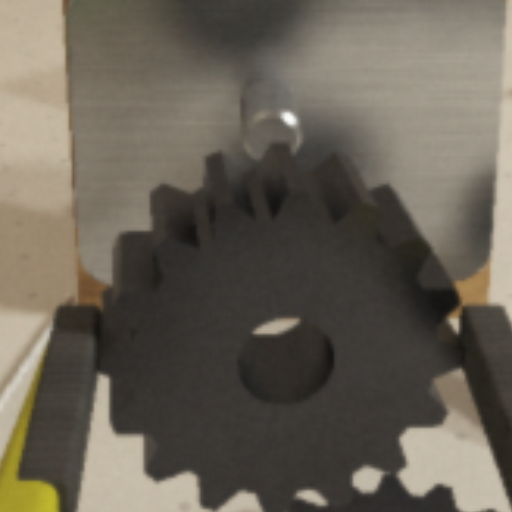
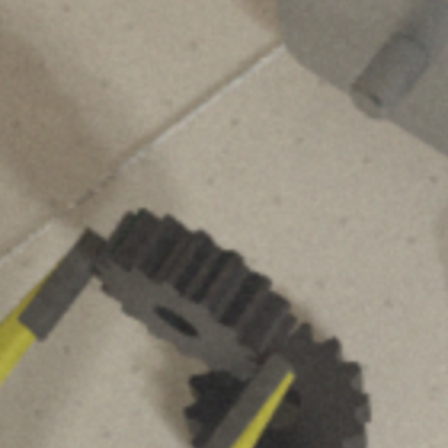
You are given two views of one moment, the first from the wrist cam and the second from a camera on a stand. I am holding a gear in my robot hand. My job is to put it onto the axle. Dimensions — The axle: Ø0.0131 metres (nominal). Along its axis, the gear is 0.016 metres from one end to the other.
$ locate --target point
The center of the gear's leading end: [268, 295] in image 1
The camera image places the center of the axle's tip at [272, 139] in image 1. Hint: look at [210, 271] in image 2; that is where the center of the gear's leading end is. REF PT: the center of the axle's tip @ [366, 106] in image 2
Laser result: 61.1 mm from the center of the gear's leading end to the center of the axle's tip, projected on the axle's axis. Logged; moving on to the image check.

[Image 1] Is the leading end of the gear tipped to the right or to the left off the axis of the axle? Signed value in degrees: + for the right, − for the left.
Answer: -5
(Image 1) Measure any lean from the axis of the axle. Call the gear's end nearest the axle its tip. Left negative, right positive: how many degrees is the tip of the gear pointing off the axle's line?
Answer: -5°
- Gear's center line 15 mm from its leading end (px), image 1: [285, 357]
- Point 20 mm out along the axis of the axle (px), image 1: [278, 181]
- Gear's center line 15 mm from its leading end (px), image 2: [179, 319]
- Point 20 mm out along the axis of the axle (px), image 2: [321, 162]
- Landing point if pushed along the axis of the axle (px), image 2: [352, 95]
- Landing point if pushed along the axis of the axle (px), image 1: [252, 134]
